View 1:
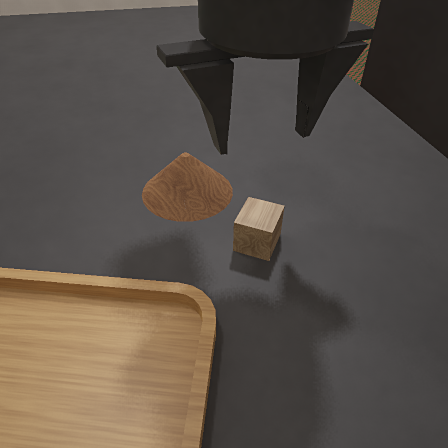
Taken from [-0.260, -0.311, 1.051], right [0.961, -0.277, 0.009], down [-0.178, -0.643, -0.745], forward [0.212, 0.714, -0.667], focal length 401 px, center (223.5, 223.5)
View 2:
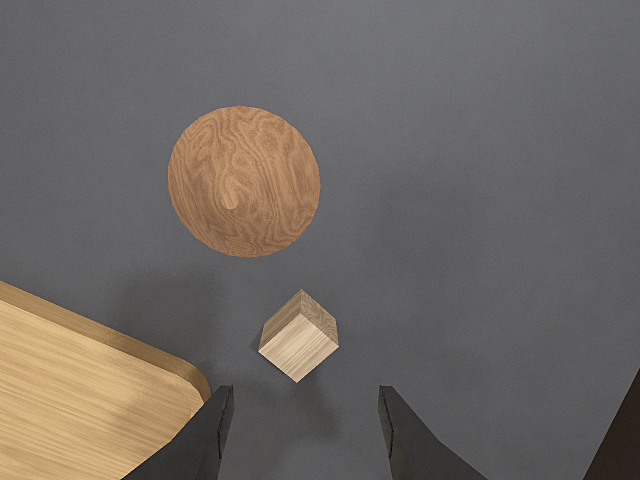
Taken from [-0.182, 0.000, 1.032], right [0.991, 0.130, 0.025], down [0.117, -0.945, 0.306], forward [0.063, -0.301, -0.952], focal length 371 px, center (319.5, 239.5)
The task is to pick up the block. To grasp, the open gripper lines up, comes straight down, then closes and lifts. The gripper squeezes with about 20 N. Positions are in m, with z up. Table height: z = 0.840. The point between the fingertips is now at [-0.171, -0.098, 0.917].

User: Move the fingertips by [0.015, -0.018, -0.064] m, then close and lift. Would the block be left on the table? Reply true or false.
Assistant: true
